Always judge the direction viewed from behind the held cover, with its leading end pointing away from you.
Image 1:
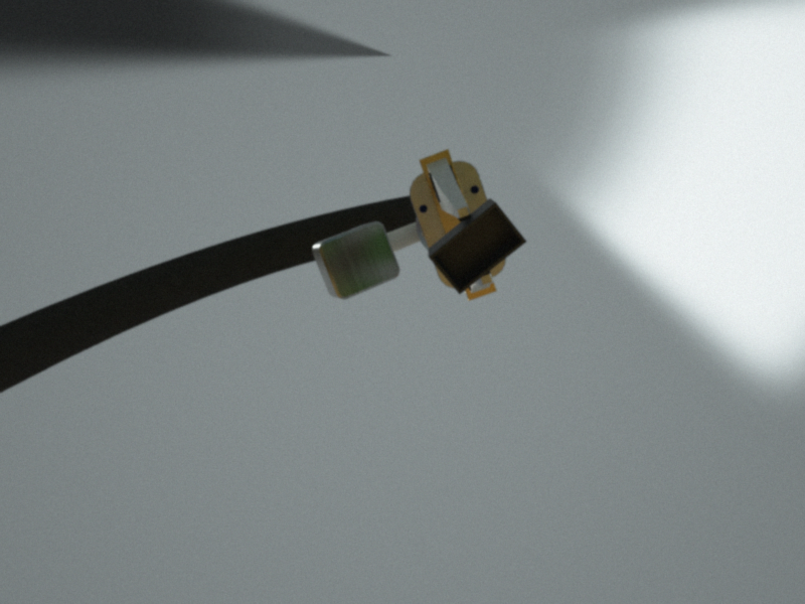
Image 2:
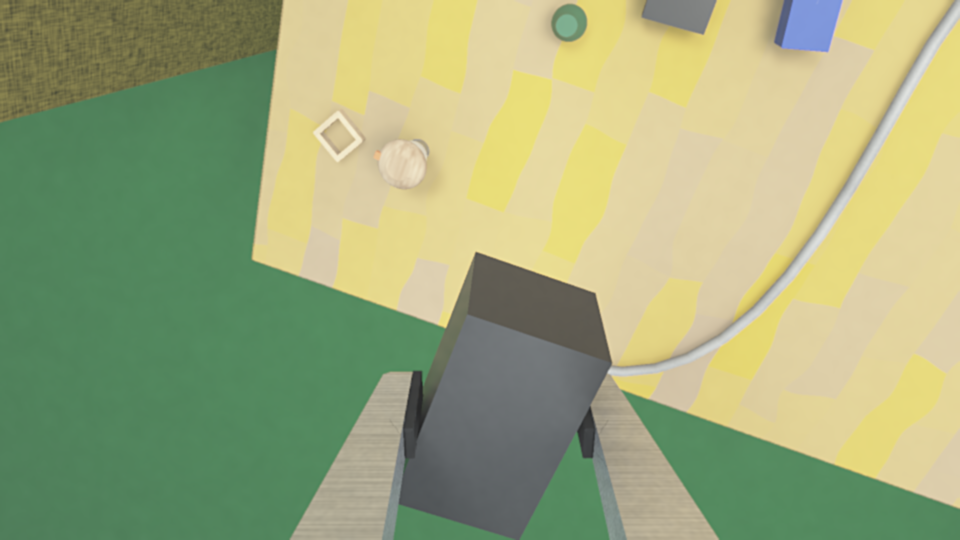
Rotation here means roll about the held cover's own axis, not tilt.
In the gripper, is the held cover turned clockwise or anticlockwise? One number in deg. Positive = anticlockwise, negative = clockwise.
-20

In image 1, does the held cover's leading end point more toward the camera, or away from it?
toward
